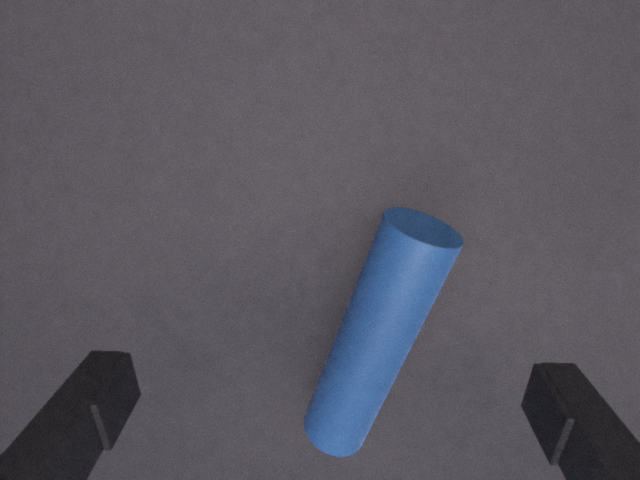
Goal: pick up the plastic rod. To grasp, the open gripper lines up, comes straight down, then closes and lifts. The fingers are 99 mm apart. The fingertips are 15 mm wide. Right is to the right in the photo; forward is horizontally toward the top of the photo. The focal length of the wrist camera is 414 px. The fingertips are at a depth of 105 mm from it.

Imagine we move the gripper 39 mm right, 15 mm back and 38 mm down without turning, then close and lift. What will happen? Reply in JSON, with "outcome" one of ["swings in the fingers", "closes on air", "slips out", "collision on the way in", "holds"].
{"outcome": "holds"}

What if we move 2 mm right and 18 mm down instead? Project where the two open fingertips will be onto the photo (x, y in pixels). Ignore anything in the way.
(170, 328) and (508, 336)

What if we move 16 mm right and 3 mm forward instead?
(194, 366) and (593, 377)
